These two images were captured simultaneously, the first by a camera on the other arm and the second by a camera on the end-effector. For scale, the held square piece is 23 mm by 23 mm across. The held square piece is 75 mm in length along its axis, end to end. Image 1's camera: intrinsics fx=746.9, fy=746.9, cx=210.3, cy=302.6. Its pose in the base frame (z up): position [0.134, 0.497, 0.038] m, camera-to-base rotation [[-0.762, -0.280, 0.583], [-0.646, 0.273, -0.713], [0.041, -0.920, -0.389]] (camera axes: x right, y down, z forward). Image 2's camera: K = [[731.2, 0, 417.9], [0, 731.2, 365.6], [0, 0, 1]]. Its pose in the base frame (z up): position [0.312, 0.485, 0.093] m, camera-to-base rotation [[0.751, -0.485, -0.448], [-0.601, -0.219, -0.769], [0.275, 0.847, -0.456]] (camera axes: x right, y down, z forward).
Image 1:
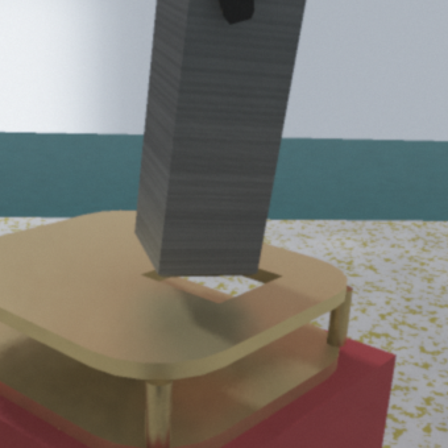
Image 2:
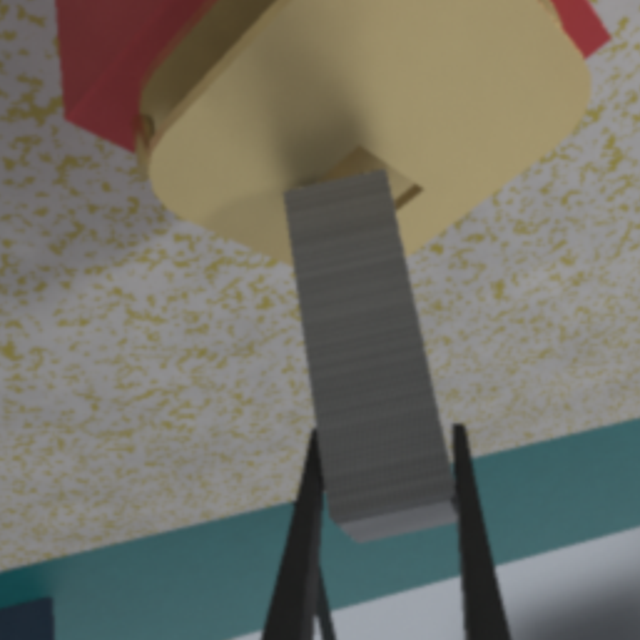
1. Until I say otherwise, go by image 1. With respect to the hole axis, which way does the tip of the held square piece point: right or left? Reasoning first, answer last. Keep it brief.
Tip at (193, 257)
30 mm back along its center line: (210, 129)
If it were straight, that would be at (197, 125)
The difference has a component of 13.0 px right
At about 4.66 px/mm, that's 13.0 / 4.66 = 2.8 mm
Its rear end leans asin(2.8 / 30) = 5° that way, so its tip points left
Final answer: left
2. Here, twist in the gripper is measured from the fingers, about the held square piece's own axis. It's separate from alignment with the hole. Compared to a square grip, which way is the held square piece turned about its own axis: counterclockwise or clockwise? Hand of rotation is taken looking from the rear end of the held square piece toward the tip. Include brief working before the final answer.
Across its tip, its midline runs from (150, 257) to (234, 256)
Square in the fingers, that would run from (149, 255) to (236, 258)
So it's rolled about 6° counterclockwise
Final answer: counterclockwise
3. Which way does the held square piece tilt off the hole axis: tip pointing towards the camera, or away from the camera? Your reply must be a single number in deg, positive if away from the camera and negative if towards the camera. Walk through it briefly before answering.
If it were straight, the held square piece would be seen about 71° from end-on
It's seen about 66° from end-on
Its rear end leans 71 - 66 = 5° towards the camera, so its tip points away from the camera
Final answer: 5
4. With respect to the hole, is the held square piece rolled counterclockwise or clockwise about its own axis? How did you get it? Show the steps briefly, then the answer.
Across its tip, its midline runs from (150, 257) to (234, 256)
Matched to the hole, that would run from (162, 267) to (221, 247)
So it's rolled about 31° clockwise
Final answer: clockwise
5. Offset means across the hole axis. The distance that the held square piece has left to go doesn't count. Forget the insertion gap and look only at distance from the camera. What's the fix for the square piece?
Move it away from the camera.
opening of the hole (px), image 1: (212, 275)
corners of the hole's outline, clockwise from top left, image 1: (140, 274), (206, 251), (283, 276), (218, 303)
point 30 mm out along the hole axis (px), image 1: (217, 151)
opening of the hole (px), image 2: (356, 198)
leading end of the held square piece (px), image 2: (344, 206)
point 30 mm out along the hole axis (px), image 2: (388, 298)
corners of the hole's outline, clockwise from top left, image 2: (285, 208), (359, 144), (424, 189), (354, 244)
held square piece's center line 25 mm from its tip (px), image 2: (360, 299)
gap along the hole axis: 6.3 mm
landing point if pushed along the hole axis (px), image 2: (337, 186)
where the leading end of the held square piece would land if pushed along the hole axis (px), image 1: (192, 282)
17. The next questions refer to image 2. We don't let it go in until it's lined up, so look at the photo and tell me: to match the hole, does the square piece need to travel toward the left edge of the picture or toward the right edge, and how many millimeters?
Toward the right edge, 3.5 mm
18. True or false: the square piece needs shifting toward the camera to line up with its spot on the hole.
False
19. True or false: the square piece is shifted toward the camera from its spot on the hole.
True
